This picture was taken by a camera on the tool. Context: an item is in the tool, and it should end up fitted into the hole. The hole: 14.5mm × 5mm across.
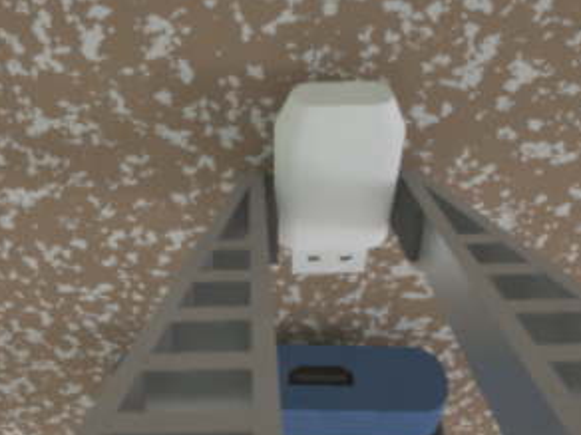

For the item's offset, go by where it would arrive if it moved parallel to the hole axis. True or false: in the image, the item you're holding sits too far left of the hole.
True

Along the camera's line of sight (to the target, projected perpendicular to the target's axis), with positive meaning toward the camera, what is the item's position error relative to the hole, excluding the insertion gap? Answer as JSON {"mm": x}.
{"mm": -6.4}

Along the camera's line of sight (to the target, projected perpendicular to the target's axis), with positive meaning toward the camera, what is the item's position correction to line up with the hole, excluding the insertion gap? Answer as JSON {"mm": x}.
{"mm": 6.4}

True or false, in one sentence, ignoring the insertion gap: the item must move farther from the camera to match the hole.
False, it must not move farther from the camera.
